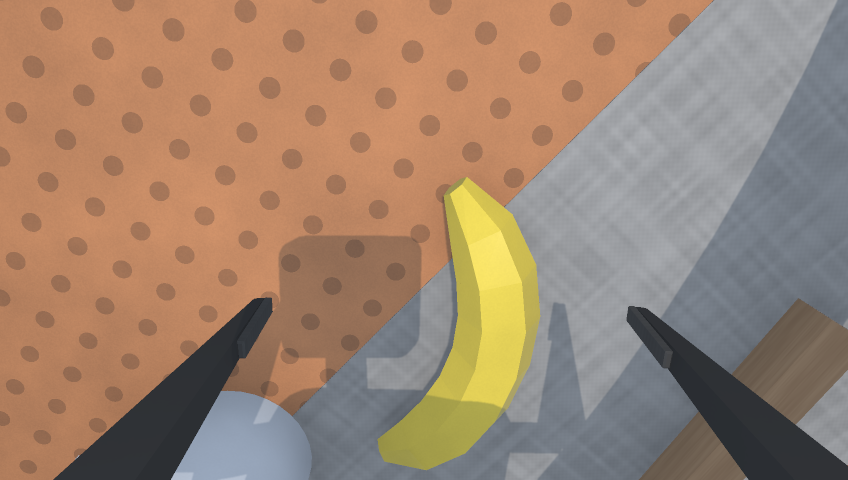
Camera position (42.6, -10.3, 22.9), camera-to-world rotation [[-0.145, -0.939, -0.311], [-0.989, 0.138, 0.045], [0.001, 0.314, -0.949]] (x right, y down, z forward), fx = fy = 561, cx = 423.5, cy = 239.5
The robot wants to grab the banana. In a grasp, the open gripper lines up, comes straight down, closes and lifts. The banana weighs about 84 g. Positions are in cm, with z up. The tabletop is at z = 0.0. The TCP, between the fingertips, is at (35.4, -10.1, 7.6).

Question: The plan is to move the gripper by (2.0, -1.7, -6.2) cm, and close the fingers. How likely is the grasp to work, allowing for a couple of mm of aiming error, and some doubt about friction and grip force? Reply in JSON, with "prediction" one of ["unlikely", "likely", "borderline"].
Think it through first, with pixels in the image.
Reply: Open fingertips: (343, 186) and (613, 193)
Their height above the table: 1.5 cm
Way in: clear.
Between the pads: nothing. They close 0.1 cm to the side of it.
Answer: {"prediction": "unlikely"}
